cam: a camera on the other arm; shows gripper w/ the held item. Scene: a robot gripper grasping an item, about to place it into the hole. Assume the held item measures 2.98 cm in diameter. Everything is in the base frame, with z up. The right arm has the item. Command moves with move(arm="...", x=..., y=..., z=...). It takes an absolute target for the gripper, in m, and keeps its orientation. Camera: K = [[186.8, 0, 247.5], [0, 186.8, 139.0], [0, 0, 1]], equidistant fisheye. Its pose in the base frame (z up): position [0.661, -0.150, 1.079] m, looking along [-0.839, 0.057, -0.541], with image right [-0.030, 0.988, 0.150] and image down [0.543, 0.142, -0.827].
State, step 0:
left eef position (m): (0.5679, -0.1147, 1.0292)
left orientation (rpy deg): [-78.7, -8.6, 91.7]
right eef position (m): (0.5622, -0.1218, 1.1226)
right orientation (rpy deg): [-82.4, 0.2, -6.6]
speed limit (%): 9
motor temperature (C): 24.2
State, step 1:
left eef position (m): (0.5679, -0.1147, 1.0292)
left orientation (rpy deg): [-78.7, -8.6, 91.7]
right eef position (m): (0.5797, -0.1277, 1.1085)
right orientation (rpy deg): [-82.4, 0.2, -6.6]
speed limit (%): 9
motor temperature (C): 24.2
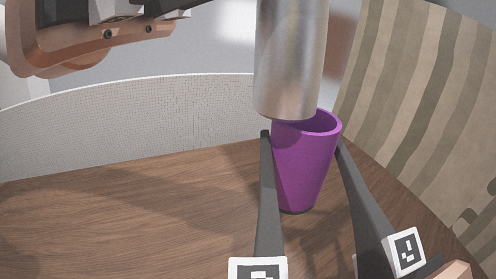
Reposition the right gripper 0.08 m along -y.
move(arm="right", x=0.5797, y=-0.2077, z=1.1085)

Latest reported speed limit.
9%
